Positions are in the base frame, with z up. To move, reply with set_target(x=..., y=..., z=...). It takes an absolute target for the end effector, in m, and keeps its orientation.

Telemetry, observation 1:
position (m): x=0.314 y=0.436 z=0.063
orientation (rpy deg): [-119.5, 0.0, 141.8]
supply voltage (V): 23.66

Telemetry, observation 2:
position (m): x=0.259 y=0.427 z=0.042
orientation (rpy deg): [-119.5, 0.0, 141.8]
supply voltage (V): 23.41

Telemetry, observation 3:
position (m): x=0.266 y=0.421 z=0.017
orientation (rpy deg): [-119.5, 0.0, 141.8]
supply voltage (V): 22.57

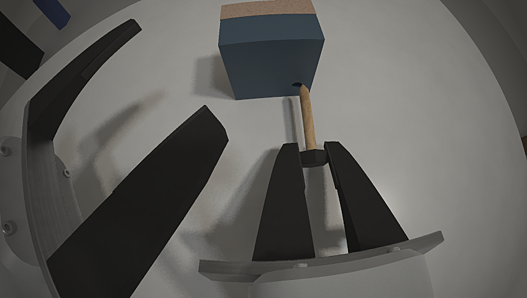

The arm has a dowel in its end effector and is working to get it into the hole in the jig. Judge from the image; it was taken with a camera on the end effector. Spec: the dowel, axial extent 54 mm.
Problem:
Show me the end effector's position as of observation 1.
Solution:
x=0.314 y=0.436 z=0.063
